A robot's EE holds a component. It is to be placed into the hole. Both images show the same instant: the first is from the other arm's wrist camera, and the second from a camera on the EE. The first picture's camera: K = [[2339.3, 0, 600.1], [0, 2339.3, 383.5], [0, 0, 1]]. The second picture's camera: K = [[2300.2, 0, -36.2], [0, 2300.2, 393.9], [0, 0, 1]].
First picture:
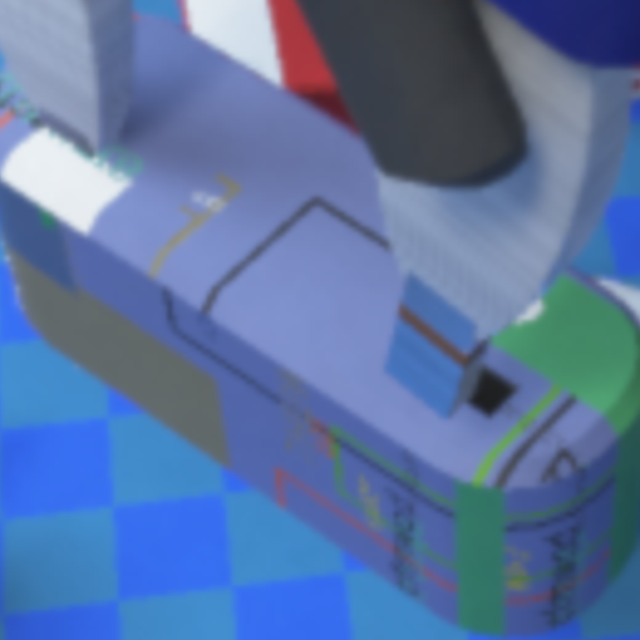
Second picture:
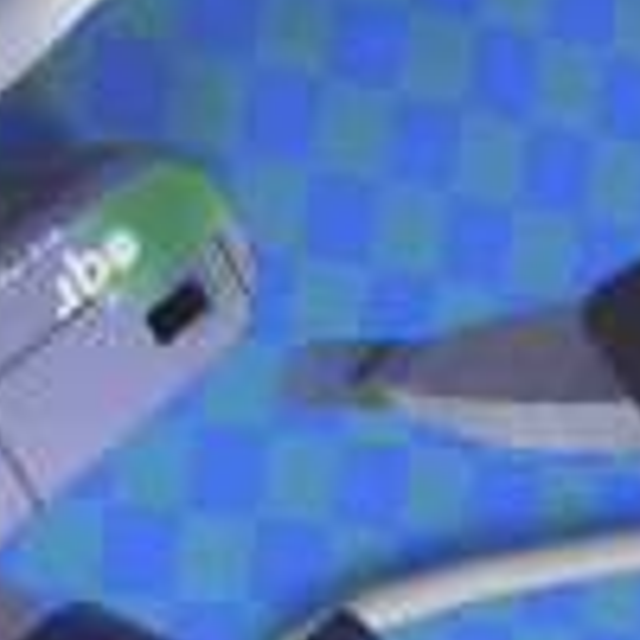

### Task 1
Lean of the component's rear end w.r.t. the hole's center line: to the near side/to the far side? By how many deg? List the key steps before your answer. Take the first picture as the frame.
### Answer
Tip at (428, 383)
30 mm back along its center line: (491, 163)
If it were straight, that would be at (415, 89)
The difference has a component of 66.4 px to the near side
At about 12.51 px/mm, that's 66.4 / 12.51 = 5.3 mm
Its rear end leans asin(5.3 / 30) = 10° that way, so its tip points to the far side
So: 10° to the near side
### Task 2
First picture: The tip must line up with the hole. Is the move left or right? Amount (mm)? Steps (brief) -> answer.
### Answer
Tip at (428, 383), hole at (471, 381)
Gap along the axis ≈ 9.9 mm
Pushed straight in, it lands at (431, 462)
Its miss has a component of 42.8 px left
Scale that way ≈ 13.4 px/mm
Offset = 42.8 / 13.4 = 3.2 mm
So: 3.2 mm right
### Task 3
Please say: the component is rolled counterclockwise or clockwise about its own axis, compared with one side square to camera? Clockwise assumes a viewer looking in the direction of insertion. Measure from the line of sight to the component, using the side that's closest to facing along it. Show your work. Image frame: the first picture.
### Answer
Across its tip, its midline runs from (396, 357) to (459, 408)
Square to the camera, that would run from (388, 371) to (467, 394)
So it's rolled about 25° clockwise
So: clockwise
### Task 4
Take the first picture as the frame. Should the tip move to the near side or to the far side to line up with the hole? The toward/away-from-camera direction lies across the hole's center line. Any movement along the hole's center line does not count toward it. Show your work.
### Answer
The first picture: tip at (428, 383), hole at (471, 381)
The second picture: tip at (296, 373), hole at (178, 311)
Let g be the gap along the axis, d the offset away from the first picture's camera, and s the offset to the right in the first picture
s ≈ -3.2 mm
In the first picture it looks -0.1 mm out along the axis: 0.59 g + 0.81 d + 0.01 s = -0.1
In the second picture it looks 11.1 mm out along the axis: 0.53 g - 0.84 d + 0.09 s = 11.1
Solving: g = 9.9 mm, d = -7.3 mm
So: far side
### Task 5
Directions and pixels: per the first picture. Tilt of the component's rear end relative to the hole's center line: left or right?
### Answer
right
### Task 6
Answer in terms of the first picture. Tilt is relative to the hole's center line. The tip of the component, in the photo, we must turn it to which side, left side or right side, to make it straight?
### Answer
right
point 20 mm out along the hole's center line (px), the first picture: (469, 210)
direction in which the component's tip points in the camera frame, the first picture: [-0.19, 0.43, 0.88]
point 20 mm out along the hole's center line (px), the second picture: (306, 329)
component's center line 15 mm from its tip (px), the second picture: (430, 372)
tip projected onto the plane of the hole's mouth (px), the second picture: (234, 362)
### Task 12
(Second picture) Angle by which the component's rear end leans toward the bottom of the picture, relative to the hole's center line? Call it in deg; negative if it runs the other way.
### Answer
-7
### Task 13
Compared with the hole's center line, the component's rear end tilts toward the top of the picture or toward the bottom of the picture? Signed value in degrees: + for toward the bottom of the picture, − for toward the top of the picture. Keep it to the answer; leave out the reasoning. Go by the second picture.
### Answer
-7
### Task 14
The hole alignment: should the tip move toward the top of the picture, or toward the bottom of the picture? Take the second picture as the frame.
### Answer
up
